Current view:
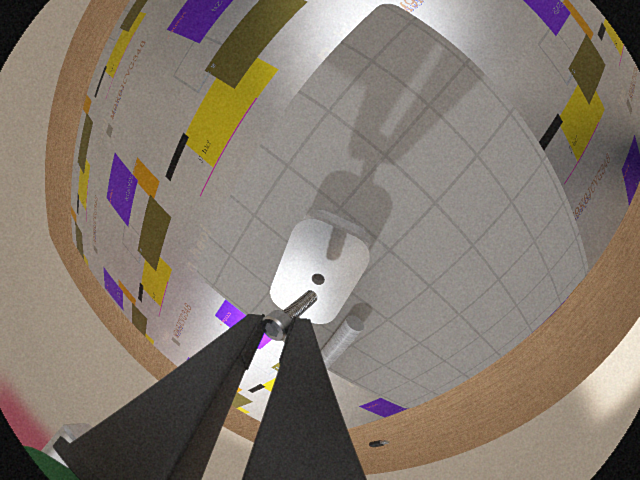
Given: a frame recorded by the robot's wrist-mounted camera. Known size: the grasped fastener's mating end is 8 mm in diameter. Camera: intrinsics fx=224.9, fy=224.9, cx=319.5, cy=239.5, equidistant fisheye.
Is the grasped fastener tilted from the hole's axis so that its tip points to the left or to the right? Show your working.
Tip at [311, 296]
30 mm back along its center line: [280, 322]
If it were straight, that would be at [296, 335]
The difference has a component of 19.0 px to the left
At about 2.3 px/mm, that's 19.0 / 2.3 = 8.3 mm
Its rear end leans asin(8.3 / 30) = 16° that way, so its tip points to the right
So: Right
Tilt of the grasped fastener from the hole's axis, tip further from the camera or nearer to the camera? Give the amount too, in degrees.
5° further
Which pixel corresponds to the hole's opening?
[318, 279]
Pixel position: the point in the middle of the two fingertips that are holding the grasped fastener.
[279, 322]
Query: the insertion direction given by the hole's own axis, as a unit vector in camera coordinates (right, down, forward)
[0.19, -0.37, 0.91]
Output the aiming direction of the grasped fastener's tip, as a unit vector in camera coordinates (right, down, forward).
[0.42, -0.18, 0.89]
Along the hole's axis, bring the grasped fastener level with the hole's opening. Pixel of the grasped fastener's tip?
[318, 279]
